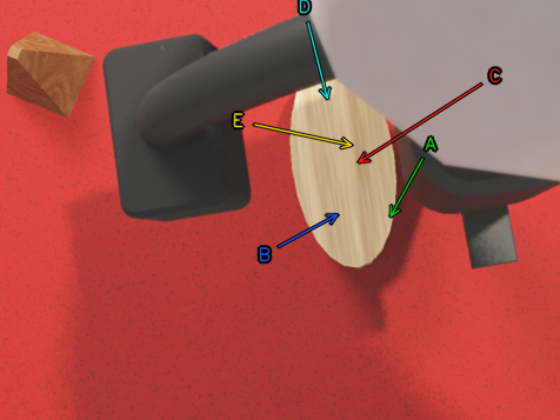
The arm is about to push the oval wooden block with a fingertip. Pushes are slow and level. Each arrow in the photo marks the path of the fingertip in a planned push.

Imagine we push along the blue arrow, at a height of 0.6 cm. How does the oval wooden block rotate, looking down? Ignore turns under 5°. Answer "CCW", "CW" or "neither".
CCW
